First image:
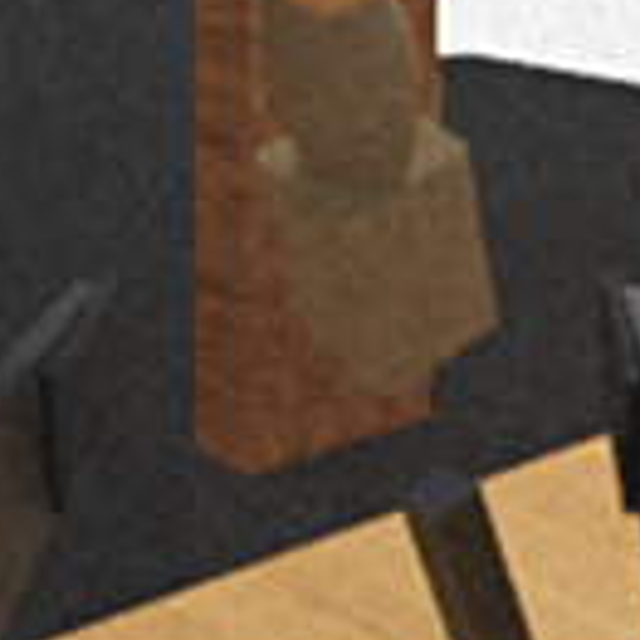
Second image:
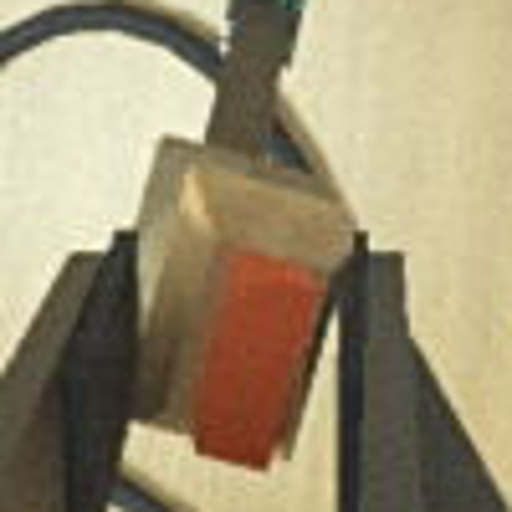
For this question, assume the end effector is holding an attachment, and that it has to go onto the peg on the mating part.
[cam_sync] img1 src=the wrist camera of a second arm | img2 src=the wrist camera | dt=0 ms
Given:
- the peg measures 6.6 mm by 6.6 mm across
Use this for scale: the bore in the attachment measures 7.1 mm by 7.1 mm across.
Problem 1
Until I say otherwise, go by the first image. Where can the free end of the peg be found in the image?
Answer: (438, 491)
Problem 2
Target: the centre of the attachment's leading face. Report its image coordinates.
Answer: (398, 324)
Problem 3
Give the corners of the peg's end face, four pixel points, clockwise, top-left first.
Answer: (396, 498), (442, 463), (480, 484), (433, 520)
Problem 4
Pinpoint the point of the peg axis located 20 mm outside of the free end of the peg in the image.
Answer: (383, 336)
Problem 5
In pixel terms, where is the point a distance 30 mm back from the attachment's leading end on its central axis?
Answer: (344, 82)
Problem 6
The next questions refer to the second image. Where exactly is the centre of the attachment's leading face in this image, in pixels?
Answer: (216, 232)
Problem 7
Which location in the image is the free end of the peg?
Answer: (224, 193)
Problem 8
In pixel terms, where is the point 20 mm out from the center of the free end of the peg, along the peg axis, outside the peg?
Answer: (208, 265)
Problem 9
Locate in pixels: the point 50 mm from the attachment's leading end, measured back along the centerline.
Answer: (236, 299)
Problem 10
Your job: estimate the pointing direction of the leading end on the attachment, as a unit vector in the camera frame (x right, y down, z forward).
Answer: [-0.10, 0.00, 0.99]
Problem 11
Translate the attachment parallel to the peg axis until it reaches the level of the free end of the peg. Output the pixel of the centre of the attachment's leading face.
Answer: (234, 153)
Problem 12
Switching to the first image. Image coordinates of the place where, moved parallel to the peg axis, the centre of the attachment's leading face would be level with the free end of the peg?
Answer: (462, 505)
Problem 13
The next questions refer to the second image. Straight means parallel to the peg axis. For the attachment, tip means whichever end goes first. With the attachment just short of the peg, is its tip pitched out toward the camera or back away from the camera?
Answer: Back away from the camera
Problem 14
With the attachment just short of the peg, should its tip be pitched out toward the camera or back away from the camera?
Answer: Out toward the camera
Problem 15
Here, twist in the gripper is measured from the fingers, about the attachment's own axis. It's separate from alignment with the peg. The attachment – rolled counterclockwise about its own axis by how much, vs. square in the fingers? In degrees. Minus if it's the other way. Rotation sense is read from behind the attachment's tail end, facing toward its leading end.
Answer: -15.9
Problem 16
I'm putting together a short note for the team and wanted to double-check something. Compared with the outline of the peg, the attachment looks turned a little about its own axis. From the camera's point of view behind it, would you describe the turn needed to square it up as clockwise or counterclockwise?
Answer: Counterclockwise
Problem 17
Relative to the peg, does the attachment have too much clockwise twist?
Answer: Yes.
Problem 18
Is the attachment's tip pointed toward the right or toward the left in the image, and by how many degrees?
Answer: Toward the left, 2.5°
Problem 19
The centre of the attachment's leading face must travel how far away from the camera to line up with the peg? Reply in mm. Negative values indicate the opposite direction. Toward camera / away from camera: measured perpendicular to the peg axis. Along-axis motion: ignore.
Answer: 4
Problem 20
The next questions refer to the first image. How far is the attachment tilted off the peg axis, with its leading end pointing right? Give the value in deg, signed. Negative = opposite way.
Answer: -4.7
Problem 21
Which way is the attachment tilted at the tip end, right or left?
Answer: Left
